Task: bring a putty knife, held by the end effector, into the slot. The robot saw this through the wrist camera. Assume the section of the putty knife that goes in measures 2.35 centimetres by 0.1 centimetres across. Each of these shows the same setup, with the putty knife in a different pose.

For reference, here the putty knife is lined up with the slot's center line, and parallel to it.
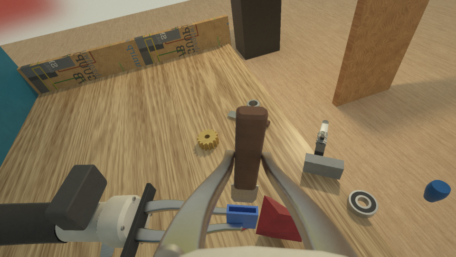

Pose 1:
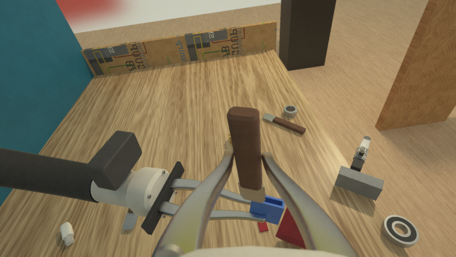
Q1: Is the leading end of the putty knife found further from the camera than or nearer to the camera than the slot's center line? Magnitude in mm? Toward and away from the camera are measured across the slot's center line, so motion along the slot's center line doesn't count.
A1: Nearer, 7.3 mm
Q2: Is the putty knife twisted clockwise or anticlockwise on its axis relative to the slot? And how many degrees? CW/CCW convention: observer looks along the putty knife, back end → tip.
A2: Clockwise, 1.1 deg
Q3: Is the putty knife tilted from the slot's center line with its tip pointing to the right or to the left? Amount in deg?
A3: Right, 7.0 deg
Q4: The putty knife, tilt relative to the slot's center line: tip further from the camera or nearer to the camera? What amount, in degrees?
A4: Further, 5.0 deg
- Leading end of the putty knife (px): (253, 201)
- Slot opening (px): (268, 200)
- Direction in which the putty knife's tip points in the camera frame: [0.13, 0.68, 0.72]

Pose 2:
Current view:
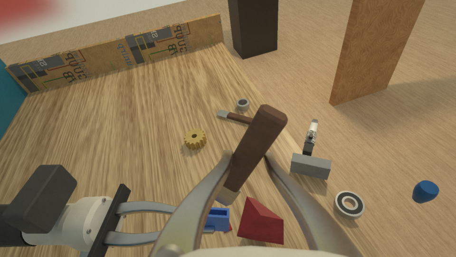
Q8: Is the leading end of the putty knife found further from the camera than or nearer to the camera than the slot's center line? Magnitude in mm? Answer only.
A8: Further, 4.2 mm
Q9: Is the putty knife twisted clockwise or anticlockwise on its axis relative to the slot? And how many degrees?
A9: Clockwise, 18.4 deg
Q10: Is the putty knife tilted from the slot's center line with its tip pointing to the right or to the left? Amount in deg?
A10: Left, 18.8 deg
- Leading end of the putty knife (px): (217, 201)
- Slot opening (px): (212, 211)
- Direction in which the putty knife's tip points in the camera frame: [-0.32, 0.68, 0.66]

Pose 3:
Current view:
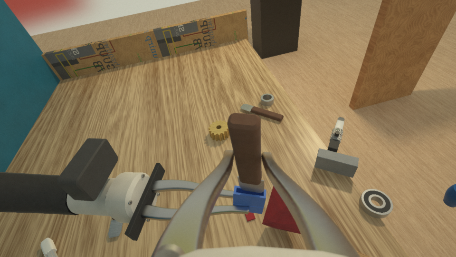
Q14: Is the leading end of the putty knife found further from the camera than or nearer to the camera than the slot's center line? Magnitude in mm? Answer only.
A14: Nearer, 0.1 mm
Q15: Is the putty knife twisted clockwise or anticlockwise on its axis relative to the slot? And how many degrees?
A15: Clockwise, 4.4 deg
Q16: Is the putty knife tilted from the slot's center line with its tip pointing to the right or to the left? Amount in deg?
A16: Right, 5.4 deg
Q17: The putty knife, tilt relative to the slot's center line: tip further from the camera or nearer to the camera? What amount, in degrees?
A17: Further, 9.5 deg
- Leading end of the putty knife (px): (252, 191)
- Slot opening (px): (249, 191)
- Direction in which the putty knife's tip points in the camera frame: [0.13, 0.58, 0.80]

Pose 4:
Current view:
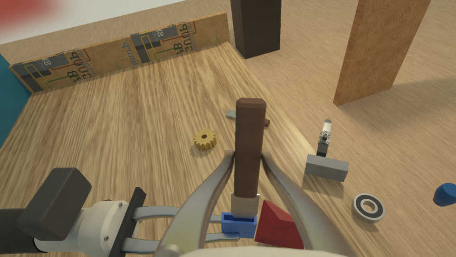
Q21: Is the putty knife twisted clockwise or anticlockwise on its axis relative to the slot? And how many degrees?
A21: 0.0 deg
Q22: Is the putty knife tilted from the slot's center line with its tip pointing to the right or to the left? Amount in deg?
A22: Right, 1.4 deg
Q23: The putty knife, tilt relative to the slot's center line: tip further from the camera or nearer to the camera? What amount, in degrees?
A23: Nearer, 12.7 deg
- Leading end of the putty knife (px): (243, 217)
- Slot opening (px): (238, 218)
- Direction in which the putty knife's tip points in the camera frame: [0.00, 0.84, 0.54]

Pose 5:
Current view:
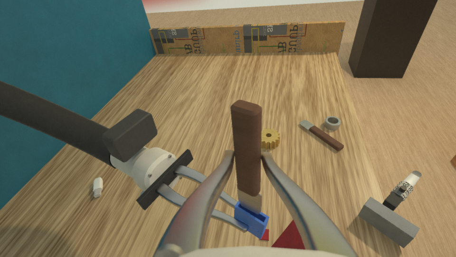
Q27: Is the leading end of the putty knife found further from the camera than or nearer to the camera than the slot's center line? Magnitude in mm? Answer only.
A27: Further, 0.6 mm
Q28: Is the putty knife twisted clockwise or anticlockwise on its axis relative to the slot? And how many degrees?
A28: Anticlockwise, 0.7 deg
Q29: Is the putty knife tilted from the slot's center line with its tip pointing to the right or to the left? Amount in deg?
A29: Right, 5.7 deg
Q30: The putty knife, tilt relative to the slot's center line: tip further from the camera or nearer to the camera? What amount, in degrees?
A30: Nearer, 5.4 deg
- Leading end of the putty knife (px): (249, 210)
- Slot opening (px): (251, 211)
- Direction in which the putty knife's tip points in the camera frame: [0.08, 0.77, 0.63]

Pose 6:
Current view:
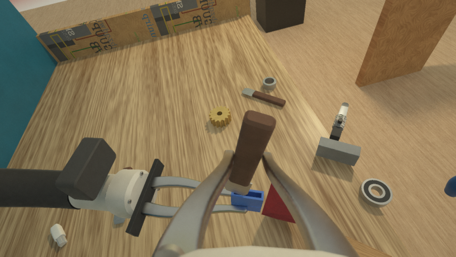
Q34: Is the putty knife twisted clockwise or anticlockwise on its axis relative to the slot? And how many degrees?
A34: Clockwise, 8.3 deg
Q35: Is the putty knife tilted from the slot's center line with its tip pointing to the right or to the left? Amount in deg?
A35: Left, 7.1 deg
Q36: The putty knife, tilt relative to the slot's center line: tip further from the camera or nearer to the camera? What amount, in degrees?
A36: Further, 0.3 deg
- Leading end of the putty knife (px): (234, 192)
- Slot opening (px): (247, 193)
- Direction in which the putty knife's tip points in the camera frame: [-0.10, 0.60, 0.80]

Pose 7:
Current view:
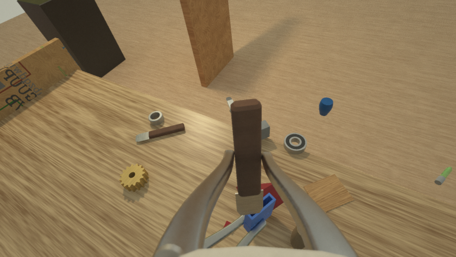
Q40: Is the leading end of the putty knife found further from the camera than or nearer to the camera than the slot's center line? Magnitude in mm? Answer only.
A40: Nearer, 12.1 mm
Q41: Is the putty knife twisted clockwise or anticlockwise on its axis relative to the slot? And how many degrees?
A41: Clockwise, 32.3 deg
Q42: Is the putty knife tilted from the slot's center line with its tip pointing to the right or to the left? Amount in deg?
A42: Right, 6.9 deg
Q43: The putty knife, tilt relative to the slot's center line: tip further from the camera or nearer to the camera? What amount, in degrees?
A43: Nearer, 8.3 deg
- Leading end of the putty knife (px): (250, 214)
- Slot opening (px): (260, 205)
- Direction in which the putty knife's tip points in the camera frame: [0.08, 0.81, 0.59]
